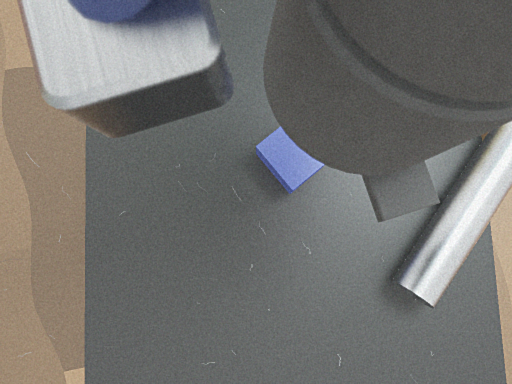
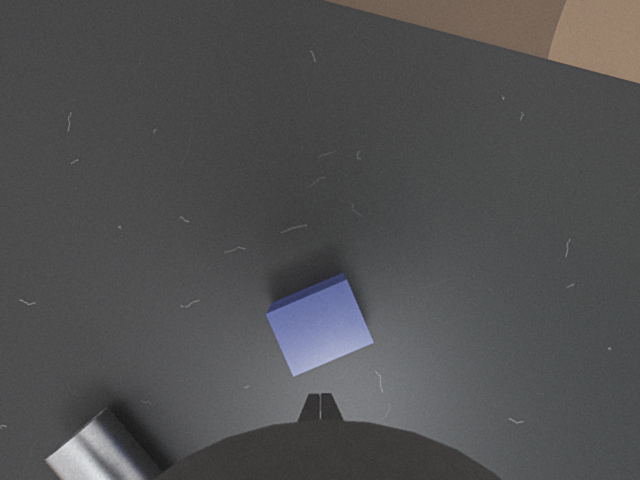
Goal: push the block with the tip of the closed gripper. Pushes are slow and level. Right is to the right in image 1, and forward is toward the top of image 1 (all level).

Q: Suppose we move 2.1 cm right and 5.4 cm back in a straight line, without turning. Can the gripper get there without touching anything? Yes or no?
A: Yes
